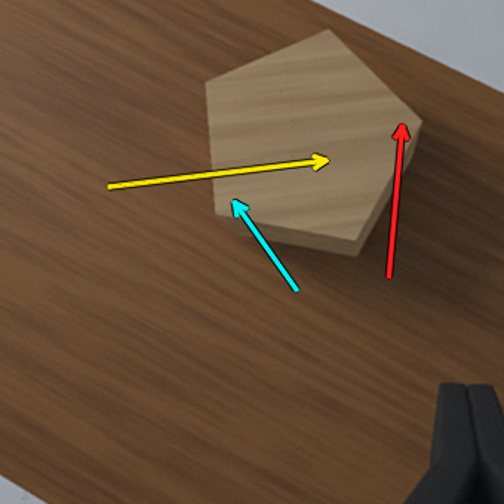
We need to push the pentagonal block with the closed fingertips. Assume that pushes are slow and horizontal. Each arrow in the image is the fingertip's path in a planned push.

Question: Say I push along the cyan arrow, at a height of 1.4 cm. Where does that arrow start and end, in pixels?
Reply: From (296, 289) to (234, 202)

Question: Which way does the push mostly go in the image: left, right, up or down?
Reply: up

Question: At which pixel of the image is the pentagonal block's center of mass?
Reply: (310, 153)

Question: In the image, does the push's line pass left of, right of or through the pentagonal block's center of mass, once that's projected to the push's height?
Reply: Left of it

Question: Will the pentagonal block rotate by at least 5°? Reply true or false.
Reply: true
